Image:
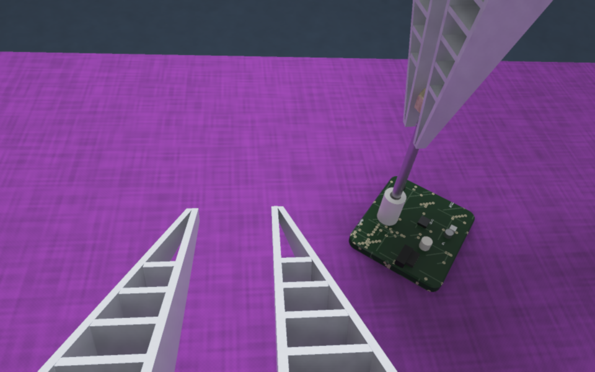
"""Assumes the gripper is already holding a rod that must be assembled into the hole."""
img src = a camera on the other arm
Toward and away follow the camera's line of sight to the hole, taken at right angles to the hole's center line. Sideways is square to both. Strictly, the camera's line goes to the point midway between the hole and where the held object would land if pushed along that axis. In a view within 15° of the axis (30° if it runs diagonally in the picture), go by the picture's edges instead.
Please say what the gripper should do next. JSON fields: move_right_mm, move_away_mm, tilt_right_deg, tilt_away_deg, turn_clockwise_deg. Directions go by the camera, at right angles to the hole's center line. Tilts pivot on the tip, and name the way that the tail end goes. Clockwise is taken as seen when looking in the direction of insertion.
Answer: {"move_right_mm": -0.2, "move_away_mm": 0.2, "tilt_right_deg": 0, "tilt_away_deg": 0, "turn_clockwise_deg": 0}
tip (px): x=396, y=194
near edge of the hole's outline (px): x=394, y=199
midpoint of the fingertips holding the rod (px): x=413, y=134
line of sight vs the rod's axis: 43.5°
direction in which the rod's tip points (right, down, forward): [-0.08, 0.66, 0.75]
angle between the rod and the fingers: 0.0°
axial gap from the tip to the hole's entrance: 1.3 mm
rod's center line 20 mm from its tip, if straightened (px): x=407, y=165
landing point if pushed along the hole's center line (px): x=395, y=196
